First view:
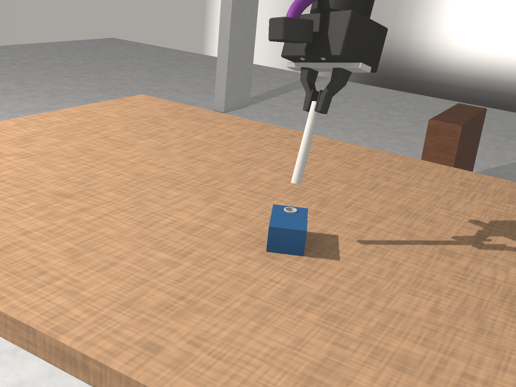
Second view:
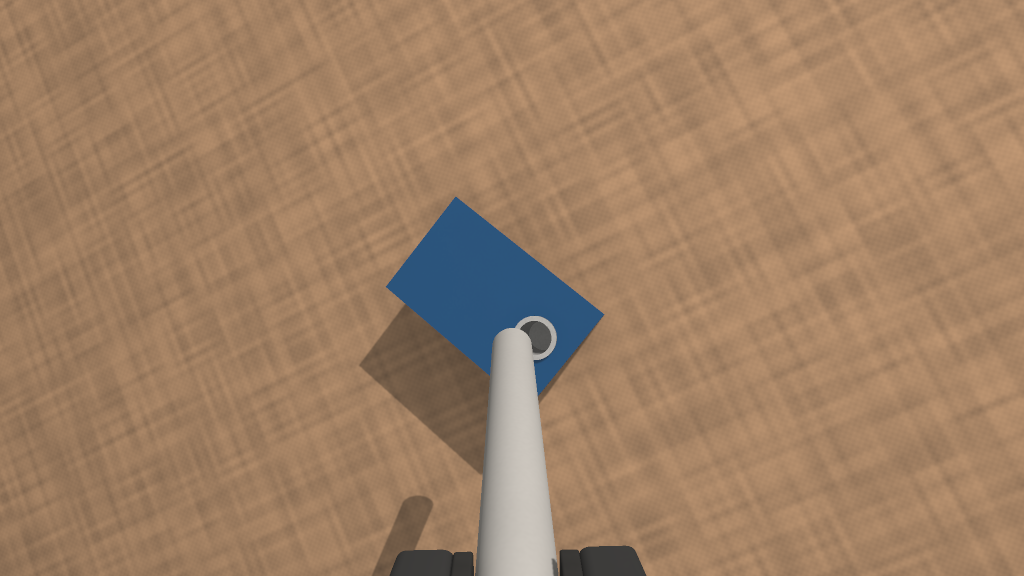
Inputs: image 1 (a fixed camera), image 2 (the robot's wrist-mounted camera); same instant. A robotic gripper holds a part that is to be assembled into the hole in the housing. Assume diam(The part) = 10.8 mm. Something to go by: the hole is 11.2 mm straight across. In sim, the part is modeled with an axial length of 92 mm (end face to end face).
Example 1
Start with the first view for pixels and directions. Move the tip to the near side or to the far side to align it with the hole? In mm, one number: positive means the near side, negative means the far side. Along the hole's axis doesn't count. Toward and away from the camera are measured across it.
-0.9
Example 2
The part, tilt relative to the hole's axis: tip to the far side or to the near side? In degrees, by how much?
19° to the near side
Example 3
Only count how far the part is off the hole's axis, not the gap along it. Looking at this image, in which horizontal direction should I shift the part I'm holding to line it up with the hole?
To the left.
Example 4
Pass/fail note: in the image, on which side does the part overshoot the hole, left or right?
Right
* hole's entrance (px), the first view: x=290, y=209
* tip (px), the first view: x=295, y=183
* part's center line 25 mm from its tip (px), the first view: x=301, y=161
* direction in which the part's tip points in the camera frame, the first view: [-0.25, 0.97, 0.03]
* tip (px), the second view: x=512, y=346
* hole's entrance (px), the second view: x=534, y=337
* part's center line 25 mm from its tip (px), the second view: x=512, y=387
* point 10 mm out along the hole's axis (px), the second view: x=530, y=339
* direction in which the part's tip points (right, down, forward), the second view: [-0.01, -0.26, 0.96]
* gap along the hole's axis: 30.8 mm
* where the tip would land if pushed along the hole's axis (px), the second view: x=528, y=341
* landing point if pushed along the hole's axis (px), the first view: x=292, y=209
